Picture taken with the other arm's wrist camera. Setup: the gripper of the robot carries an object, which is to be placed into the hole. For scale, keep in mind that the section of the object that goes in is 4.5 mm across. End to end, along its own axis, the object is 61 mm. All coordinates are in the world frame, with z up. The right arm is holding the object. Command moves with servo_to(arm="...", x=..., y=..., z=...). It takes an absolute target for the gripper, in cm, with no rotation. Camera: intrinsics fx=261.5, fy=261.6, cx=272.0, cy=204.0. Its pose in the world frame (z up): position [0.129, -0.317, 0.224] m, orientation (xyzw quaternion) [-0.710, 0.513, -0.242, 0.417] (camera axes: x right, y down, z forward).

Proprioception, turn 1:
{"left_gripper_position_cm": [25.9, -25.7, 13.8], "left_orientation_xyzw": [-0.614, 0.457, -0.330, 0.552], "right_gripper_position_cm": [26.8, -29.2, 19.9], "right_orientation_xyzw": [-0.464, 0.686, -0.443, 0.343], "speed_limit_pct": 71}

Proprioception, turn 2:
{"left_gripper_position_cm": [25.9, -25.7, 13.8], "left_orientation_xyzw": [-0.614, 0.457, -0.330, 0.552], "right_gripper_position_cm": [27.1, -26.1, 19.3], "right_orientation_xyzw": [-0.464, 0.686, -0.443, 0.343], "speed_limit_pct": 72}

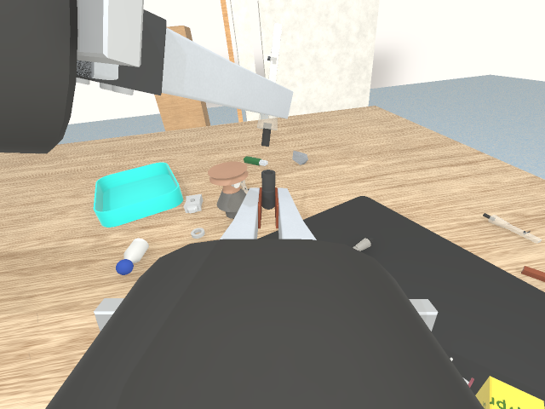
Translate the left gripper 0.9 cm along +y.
servo_to(arm="left", x=25.9, y=-24.8, z=13.8)
